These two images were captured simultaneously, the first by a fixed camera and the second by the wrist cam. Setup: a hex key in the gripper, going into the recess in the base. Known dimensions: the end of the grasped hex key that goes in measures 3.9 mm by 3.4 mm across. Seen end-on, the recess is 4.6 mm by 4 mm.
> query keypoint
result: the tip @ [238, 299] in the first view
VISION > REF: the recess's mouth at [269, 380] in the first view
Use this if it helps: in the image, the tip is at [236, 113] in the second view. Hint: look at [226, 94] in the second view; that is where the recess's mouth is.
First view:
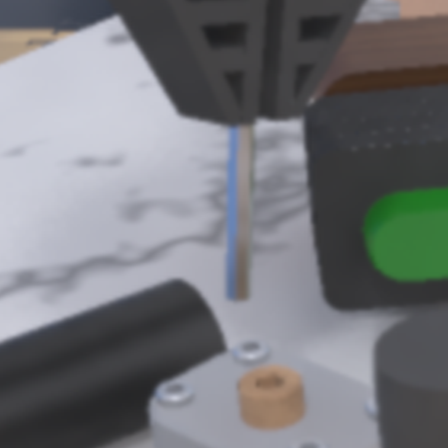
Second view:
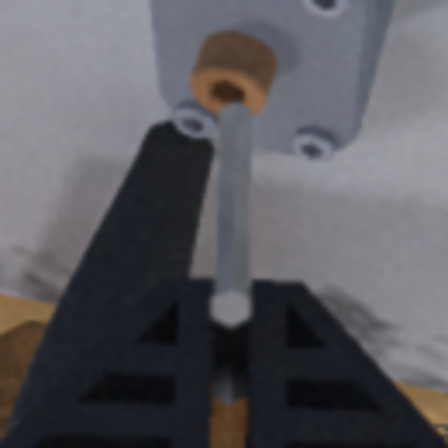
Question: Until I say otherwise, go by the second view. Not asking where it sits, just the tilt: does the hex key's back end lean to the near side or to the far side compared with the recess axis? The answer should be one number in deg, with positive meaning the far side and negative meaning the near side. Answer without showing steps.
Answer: -8
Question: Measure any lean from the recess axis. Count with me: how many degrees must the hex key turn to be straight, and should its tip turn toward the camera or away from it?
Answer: 8 degrees, toward the camera.
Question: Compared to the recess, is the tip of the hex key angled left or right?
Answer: Left.
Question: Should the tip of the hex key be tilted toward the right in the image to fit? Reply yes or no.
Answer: yes
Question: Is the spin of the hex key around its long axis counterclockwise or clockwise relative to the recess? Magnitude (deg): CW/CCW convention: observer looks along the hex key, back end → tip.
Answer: Can't tell exactly from this view: somewhere between 36 degrees clockwise and 6 degrees counterclockwise. A closer look or another angle would help.
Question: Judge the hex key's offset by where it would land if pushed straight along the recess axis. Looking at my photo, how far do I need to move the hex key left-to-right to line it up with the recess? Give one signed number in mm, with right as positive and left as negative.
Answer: -1.7 mm
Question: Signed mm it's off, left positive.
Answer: -1.7 mm
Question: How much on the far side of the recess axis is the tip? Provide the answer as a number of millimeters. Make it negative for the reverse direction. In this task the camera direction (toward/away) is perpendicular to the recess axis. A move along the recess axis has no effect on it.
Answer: -9.5
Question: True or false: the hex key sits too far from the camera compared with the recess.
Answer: False
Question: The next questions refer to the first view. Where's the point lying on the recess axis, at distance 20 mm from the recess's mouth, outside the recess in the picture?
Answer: [256, 257]
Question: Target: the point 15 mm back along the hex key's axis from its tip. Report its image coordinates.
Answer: [240, 198]
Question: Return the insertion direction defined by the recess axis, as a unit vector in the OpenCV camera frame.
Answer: [0.05, 0.85, 0.52]
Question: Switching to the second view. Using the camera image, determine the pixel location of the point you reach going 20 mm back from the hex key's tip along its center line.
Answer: [233, 259]
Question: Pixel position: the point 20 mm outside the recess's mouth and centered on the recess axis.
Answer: [180, 232]
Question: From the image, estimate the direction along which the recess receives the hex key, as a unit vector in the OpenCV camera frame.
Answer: [0.28, -0.86, 0.44]
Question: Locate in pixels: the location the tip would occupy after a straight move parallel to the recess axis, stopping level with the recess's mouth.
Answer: [256, 51]
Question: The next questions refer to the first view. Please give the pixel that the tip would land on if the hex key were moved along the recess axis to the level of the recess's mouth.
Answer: [244, 352]
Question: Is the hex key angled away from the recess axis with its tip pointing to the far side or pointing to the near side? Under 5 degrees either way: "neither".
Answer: near side
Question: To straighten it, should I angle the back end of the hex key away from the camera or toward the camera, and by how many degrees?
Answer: Toward the camera, 13 degrees
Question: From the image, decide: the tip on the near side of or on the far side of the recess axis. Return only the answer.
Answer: far side
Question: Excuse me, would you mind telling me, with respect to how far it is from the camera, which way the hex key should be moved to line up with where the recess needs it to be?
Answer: Nearer the camera
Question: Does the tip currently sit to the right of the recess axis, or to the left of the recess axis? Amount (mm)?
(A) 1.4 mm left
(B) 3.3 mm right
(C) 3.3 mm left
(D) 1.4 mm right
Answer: C
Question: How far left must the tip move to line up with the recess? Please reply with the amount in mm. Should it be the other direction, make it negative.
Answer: -3.3
